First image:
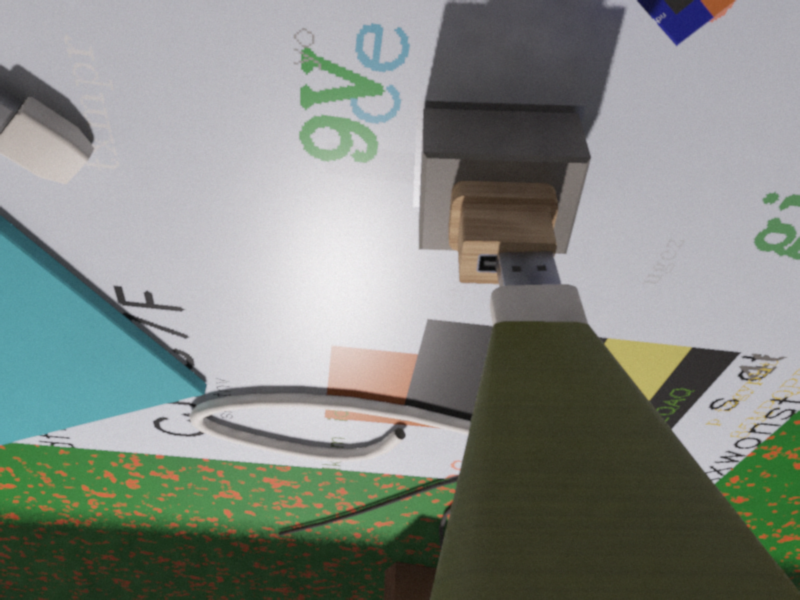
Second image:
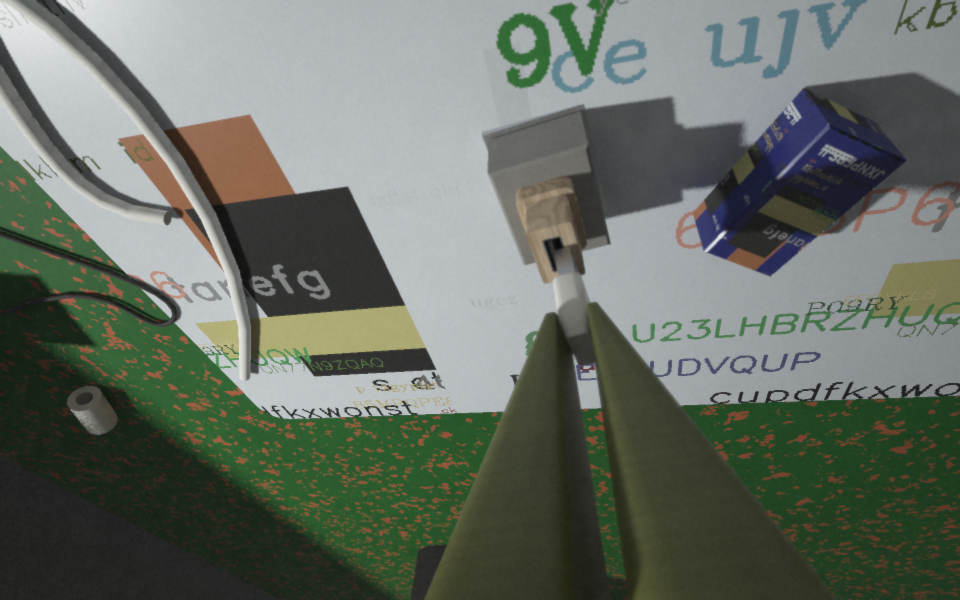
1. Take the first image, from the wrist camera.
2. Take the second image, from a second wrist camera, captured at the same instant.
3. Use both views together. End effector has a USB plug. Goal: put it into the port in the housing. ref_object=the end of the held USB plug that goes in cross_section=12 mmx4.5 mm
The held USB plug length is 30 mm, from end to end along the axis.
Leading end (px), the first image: [523, 258]
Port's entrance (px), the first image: [506, 263]
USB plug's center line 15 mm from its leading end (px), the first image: [535, 307]
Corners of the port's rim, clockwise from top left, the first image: [480, 255], [536, 256], [532, 272], [477, 271]
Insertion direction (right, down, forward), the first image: [0.02, -0.72, 0.69]
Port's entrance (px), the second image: [556, 254]
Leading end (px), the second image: [566, 262]
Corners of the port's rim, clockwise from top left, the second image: [542, 240], [559, 236], [569, 267], [553, 271]
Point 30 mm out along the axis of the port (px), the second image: [567, 337]
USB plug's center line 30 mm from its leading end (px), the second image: [583, 348]
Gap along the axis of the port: 1 mm
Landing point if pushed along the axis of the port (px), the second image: [566, 261]
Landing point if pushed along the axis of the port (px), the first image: [523, 257]
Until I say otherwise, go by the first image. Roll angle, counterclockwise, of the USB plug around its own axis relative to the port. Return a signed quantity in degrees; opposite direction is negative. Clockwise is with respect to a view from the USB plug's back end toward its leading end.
2
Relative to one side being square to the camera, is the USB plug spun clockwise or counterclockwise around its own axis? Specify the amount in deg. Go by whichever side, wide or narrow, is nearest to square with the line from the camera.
Clockwise, 16°
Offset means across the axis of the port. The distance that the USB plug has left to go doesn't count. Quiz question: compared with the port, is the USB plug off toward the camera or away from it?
Toward it
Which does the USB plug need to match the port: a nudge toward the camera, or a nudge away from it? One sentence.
It needs a nudge away from the camera.
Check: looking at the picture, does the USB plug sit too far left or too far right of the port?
Too far right
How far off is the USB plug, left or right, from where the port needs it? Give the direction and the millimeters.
4 mm right
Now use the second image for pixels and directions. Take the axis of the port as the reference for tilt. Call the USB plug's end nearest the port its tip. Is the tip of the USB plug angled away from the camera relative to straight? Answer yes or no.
no
